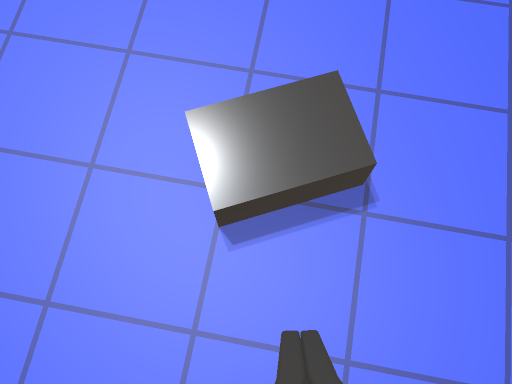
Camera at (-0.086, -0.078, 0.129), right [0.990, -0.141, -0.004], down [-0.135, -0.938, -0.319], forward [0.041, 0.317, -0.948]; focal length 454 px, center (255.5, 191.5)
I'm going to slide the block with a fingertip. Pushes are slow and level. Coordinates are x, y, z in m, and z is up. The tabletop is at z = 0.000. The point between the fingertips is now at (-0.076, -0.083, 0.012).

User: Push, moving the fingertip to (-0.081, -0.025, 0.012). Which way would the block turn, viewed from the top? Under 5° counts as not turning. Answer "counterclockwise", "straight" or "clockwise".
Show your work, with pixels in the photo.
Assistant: The push goes from (299, 360) to (249, 145).
In the photo, it goes mostly up.
The center of mass is at (277, 149). Projected to the push's height, it's at (278, 144).
The push's line passes left of the center of mass.
Pushing up, left of the center of mass, turns it clockwise.
Answer: clockwise

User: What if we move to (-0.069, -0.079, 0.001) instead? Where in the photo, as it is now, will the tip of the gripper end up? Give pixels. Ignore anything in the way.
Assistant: (319, 340)

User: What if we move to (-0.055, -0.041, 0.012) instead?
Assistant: (351, 187)
